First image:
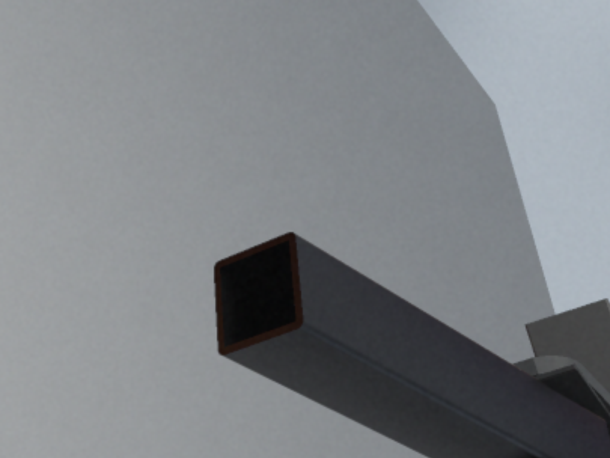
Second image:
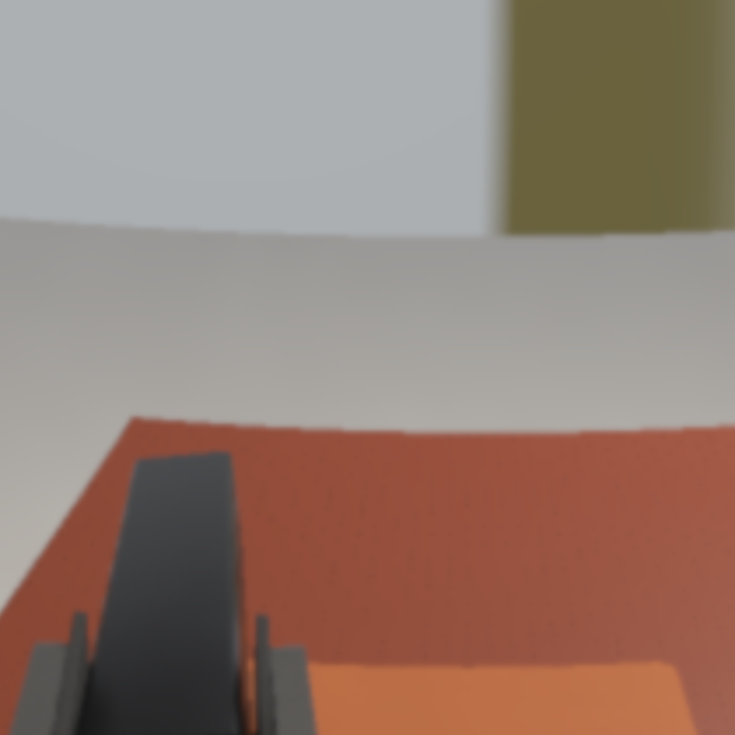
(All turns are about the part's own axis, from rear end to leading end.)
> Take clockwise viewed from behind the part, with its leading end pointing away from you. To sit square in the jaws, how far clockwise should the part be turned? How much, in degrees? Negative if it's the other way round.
7
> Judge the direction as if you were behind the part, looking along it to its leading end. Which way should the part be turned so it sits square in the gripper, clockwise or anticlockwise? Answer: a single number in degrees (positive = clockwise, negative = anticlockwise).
7
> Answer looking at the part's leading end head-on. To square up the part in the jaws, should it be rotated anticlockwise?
yes
